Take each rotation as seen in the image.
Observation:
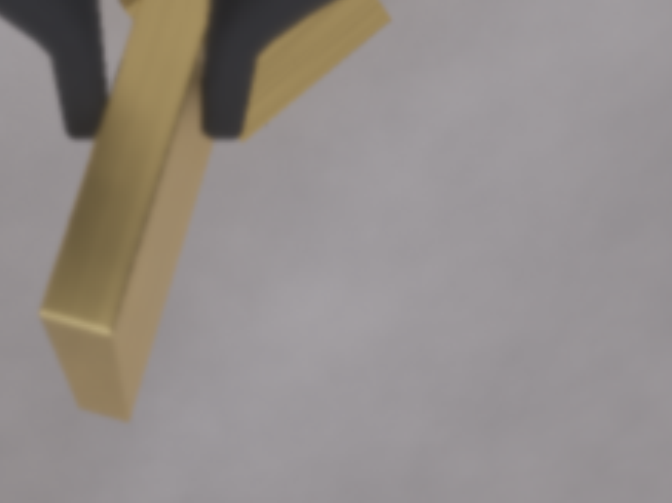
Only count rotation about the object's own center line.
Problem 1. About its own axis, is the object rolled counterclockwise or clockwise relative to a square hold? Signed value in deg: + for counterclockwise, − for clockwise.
-16.5
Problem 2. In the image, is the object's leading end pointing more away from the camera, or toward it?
away
